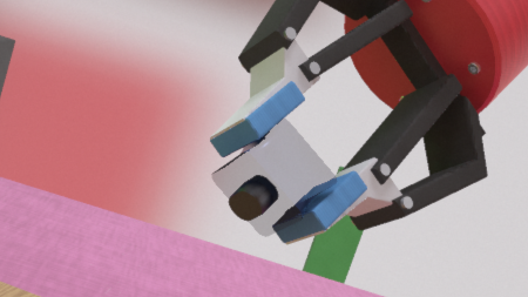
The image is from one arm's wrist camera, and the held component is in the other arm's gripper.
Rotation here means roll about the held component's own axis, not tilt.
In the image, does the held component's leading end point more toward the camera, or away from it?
toward
